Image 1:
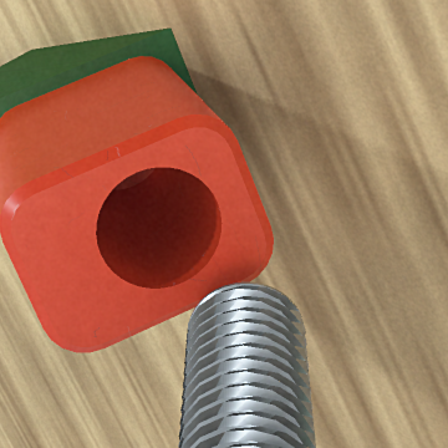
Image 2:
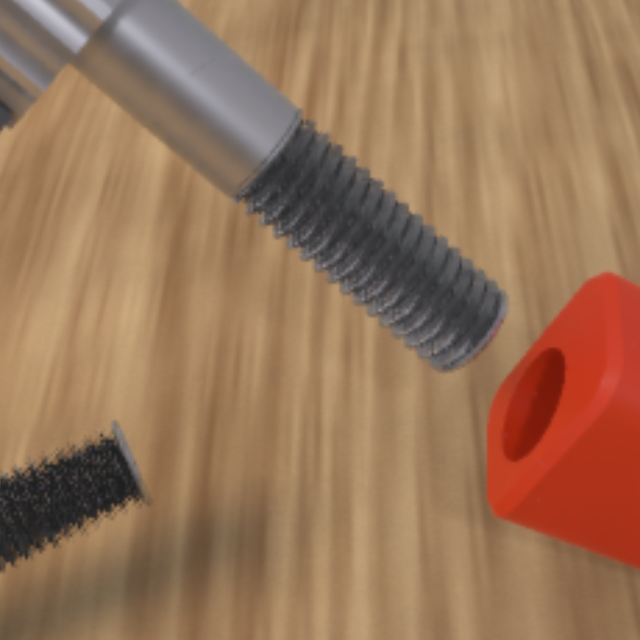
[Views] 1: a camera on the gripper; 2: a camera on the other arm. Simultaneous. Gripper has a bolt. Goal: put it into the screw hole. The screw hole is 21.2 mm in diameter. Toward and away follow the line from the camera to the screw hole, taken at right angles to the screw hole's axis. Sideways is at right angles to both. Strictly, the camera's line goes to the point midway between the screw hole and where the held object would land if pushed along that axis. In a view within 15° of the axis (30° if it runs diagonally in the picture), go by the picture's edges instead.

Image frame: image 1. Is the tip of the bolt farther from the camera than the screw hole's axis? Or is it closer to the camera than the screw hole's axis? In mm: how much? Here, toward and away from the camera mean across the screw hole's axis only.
farther, 20 mm

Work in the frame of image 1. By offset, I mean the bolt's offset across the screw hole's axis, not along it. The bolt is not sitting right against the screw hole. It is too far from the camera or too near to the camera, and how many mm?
Too far from the camera, by 20 mm.

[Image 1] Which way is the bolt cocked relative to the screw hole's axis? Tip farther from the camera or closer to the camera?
closer

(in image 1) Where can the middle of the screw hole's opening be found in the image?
(159,228)

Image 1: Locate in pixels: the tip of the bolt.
(246,330)

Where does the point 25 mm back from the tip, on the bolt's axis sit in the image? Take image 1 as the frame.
(247,427)

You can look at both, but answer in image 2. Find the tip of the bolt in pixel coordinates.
(472,332)

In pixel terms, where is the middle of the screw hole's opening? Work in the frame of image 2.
(532,404)

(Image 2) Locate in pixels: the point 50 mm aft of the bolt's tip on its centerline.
(268,158)

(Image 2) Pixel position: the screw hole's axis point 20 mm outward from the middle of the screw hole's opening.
(430,361)

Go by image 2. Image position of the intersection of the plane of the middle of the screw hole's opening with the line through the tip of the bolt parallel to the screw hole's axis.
(514,350)

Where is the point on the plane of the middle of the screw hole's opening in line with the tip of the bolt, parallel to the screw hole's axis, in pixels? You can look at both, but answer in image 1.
(234,310)
